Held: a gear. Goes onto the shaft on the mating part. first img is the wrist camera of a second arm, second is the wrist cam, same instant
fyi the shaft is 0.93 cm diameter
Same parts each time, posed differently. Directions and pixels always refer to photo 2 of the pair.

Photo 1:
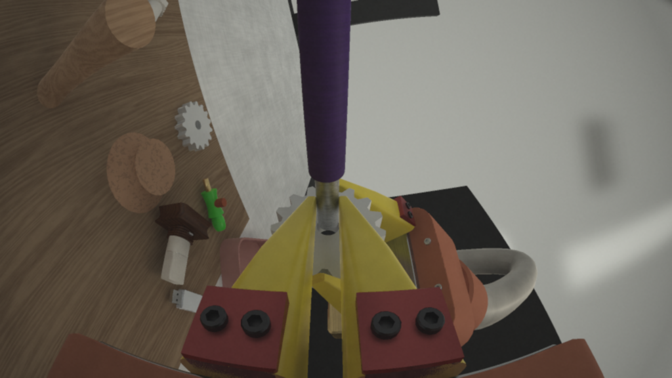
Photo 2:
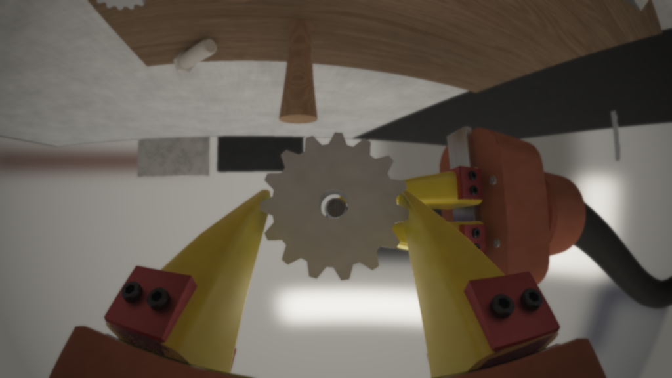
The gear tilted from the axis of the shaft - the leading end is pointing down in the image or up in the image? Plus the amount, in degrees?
down, 0.7°
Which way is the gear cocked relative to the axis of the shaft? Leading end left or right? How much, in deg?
left, 1.4°
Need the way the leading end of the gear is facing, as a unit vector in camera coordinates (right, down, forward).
[0.02, 0.20, 0.98]
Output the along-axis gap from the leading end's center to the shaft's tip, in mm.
2.7 mm

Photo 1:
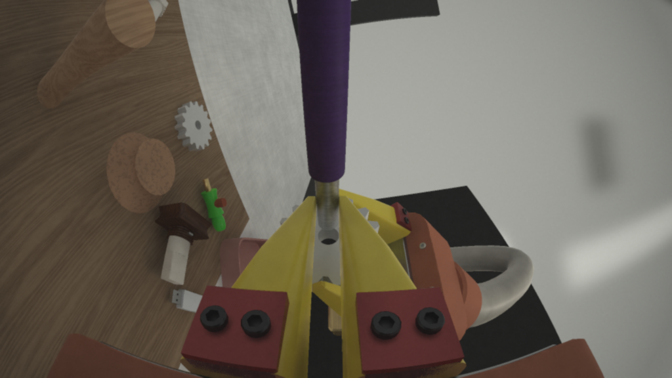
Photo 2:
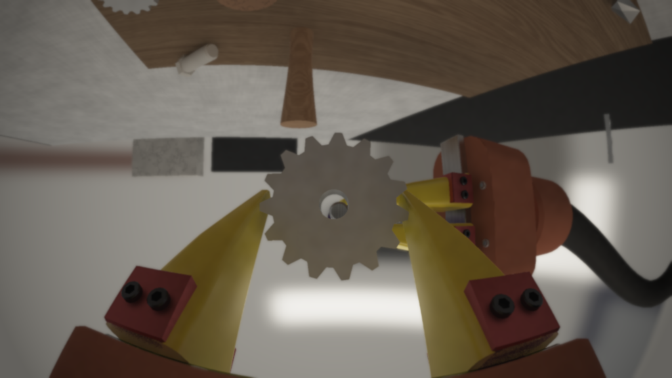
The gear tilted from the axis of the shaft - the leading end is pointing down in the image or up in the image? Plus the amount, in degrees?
up, 0.1°
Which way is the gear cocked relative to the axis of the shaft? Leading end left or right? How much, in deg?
0.0°
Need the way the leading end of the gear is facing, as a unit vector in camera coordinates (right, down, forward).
[0.01, 0.19, 0.98]
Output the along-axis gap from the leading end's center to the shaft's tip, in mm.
13.6 mm

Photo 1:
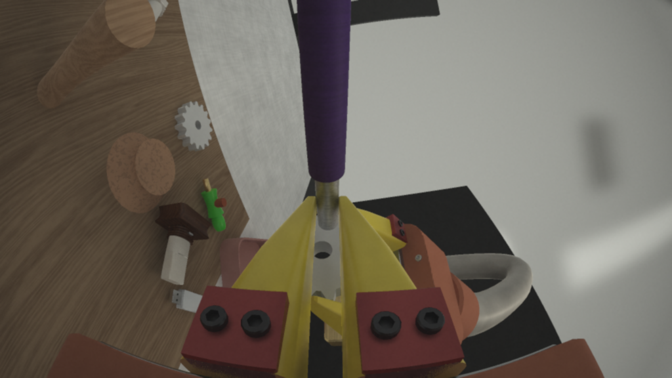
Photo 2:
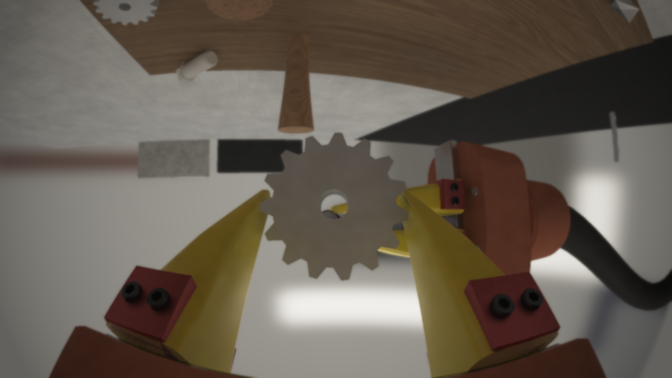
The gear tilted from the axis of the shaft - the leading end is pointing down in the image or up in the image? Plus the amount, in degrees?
up, 0.1°
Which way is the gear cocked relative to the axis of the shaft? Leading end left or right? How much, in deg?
left, 1.5°
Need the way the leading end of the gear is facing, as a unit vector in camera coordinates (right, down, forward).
[0.01, 0.19, 0.98]
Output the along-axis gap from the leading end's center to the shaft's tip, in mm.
17.6 mm

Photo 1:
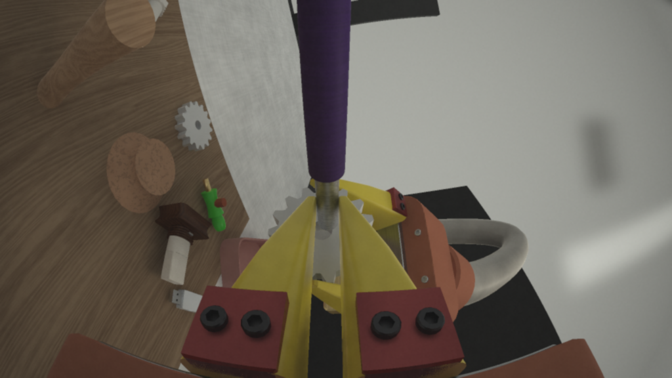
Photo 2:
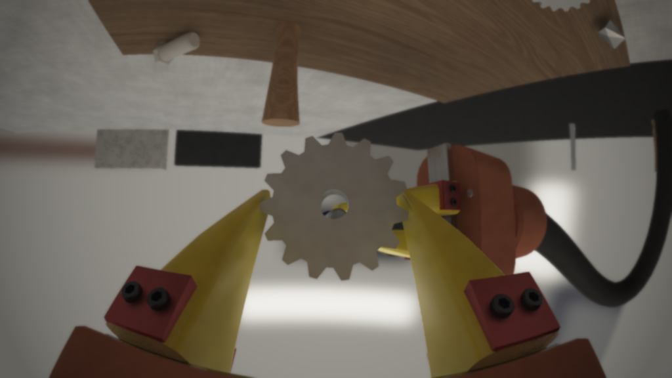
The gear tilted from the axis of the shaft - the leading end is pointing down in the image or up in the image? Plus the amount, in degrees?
down, 0.4°
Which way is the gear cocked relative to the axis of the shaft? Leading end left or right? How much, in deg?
right, 8.6°
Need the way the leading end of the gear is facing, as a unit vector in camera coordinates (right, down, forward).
[0.01, 0.19, 0.98]
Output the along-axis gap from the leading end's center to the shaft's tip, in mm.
10.6 mm

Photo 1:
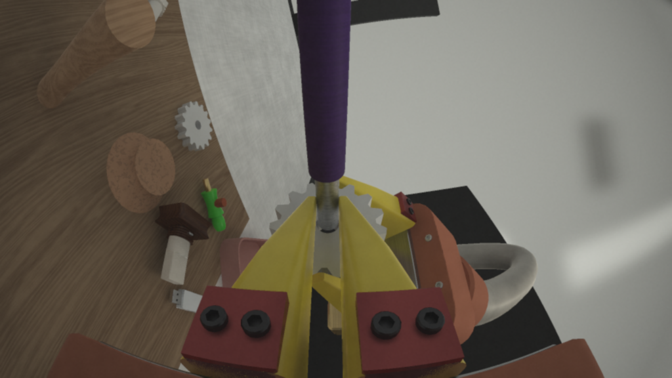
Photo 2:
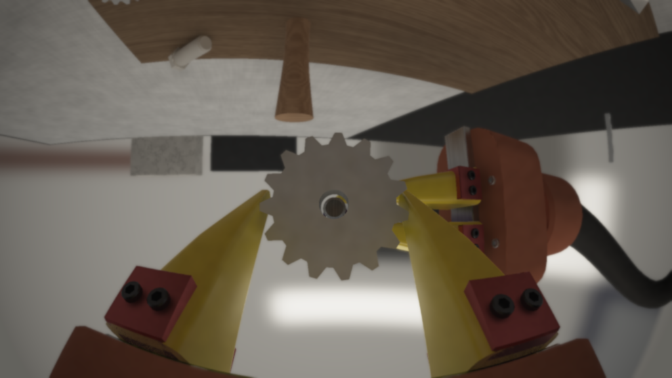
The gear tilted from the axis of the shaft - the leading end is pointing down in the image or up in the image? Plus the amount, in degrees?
0.0°
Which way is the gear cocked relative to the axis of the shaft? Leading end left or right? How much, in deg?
0.0°
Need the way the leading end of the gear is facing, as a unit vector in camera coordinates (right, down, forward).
[0.01, 0.19, 0.98]
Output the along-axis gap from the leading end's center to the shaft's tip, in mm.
0.2 mm
